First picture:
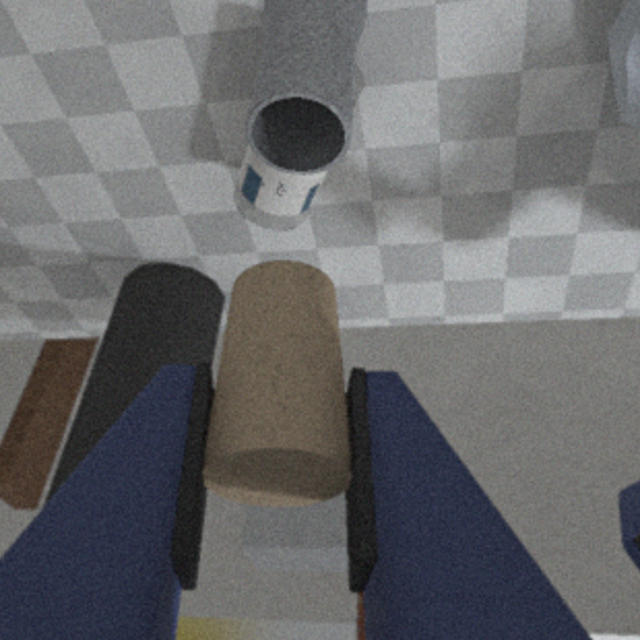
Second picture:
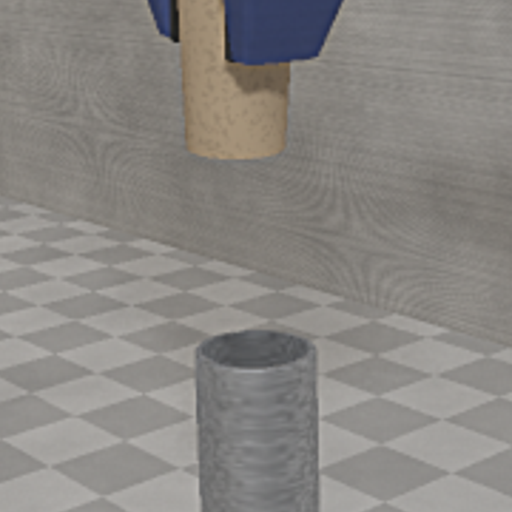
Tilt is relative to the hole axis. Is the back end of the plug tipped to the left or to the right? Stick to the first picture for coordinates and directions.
right

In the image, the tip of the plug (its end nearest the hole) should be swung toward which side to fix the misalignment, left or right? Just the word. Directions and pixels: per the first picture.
right

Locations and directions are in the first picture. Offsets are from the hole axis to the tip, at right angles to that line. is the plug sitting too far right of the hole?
yes

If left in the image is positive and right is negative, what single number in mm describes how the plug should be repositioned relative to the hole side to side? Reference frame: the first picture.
+1.3 mm

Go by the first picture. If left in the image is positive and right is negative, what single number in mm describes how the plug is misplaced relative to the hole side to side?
-1.3 mm

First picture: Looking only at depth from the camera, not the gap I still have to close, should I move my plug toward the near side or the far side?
Toward the near side.

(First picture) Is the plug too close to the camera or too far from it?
Too far

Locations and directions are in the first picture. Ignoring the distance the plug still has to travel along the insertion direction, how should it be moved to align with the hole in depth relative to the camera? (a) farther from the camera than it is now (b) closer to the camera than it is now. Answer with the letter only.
b
